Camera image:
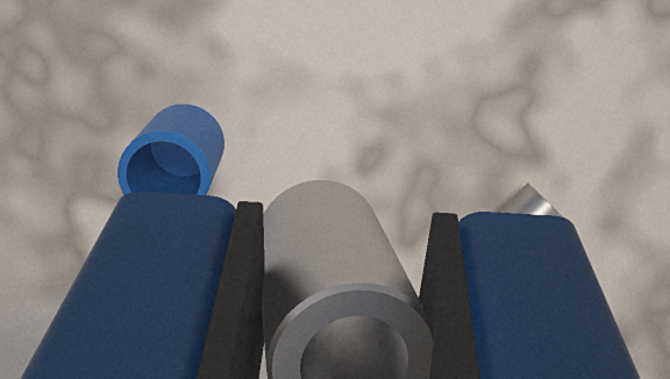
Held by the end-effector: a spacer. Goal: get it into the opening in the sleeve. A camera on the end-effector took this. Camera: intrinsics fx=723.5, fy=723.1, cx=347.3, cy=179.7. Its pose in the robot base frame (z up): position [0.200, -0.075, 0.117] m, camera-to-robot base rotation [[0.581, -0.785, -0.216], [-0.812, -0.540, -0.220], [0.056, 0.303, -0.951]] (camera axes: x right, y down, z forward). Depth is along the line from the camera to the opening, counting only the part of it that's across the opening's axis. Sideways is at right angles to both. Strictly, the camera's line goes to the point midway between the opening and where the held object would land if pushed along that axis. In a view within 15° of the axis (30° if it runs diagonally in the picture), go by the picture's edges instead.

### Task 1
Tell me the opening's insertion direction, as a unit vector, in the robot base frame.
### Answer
[0.00, 0.00, -1.00]
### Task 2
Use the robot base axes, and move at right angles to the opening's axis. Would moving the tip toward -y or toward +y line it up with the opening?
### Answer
+y
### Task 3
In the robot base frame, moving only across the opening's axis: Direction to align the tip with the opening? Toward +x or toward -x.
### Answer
-x
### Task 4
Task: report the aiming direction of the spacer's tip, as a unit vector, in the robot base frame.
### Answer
[-0.05, 0.08, -1.00]
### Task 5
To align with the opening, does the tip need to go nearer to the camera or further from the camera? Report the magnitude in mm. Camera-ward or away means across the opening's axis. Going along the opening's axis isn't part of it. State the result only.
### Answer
14.7 mm further
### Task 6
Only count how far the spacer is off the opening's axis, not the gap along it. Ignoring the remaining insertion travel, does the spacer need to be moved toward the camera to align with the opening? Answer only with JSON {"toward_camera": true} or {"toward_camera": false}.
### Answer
{"toward_camera": false}
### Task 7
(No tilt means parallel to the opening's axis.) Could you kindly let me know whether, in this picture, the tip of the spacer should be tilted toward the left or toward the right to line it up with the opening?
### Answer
The tip should be tilted toward the right.
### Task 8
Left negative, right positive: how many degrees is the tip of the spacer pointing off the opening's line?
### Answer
-5°
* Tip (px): (318,238)
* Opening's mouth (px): (163,176)
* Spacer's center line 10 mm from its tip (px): (334,294)
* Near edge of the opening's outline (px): (174,143)
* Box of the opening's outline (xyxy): [126, 141, 200, 211]
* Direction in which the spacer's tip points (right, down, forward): [-0.15, -0.31, 0.94]
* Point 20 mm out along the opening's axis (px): (130,229)
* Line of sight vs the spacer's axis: 23°
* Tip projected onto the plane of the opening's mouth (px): (313,119)
